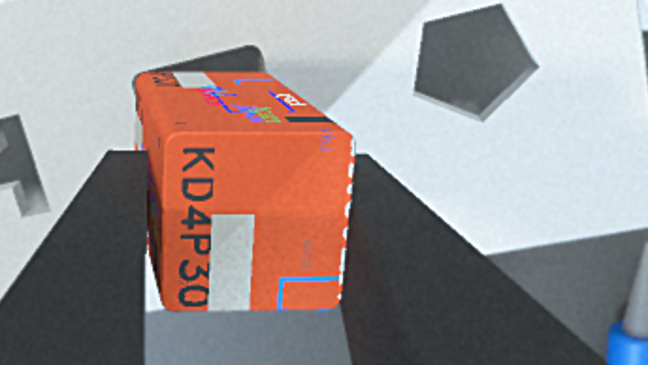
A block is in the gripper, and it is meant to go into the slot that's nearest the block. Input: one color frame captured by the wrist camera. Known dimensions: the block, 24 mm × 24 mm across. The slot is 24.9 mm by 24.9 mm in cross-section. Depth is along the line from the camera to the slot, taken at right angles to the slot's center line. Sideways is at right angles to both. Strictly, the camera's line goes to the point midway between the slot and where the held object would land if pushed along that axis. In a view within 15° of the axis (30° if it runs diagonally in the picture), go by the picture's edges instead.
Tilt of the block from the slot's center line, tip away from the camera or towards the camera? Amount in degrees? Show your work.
Tip at [202, 140]
30 mm back along its center line: [234, 189]
If it were straight, that would be at [174, 197]
The difference has a component of 31.1 px towards the camera
At about 6.48 px/mm, that's 31.1 / 6.48 = 4.8 mm
Its back end leans asin(4.8 / 30) = 9° that way, so its tip points away from the camera
Final answer: away, 9 degrees
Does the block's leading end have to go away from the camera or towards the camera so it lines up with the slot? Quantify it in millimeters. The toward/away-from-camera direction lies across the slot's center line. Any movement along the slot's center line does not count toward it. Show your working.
Tip at [202, 140], slot at [209, 123]
Gap along the axis ≈ 10.8 mm
Pushed straight in, it lands at [210, 124]
Its miss has a component of 0.7 px away from the camera
Scale that way ≈ 5.16 px/mm
Offset = 0.7 / 5.16 = 0.1 mm
Final answer: towards, 0.1 mm
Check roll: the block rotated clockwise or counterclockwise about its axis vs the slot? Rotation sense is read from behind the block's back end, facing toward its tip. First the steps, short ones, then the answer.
Across its tip, its midline runs from [134, 140] to [270, 140]
Matched to the slot, that would run from [137, 160] to [268, 120]
So it's rolled about 17° clockwise
Final answer: clockwise
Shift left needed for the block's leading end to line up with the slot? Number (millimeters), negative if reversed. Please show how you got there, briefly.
Tip at [202, 140], slot at [209, 123]
Gap along the axis ≈ 10.8 mm
Pushed straight in, it lands at [210, 124]
Its miss has a component of 1.5 px right
Scale that way ≈ 5.36 px/mm
Offset = 1.5 / 5.36 = 0.3 mm
Final answer: 0.3
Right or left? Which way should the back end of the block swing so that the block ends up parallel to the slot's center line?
left
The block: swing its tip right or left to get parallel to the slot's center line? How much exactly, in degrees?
right, 14 degrees
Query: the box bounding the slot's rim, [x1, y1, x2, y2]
[128, 42, 291, 197]
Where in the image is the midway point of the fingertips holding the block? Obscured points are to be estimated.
[234, 172]
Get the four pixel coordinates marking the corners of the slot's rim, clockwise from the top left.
[128, 75], [259, 42], [291, 171], [164, 197]
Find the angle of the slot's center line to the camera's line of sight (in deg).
17 degrees
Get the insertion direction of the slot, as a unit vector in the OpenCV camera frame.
[0.22, -0.34, 0.91]
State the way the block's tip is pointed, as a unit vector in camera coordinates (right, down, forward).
[-0.06, -0.30, 0.95]
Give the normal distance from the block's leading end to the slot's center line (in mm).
0.3 mm
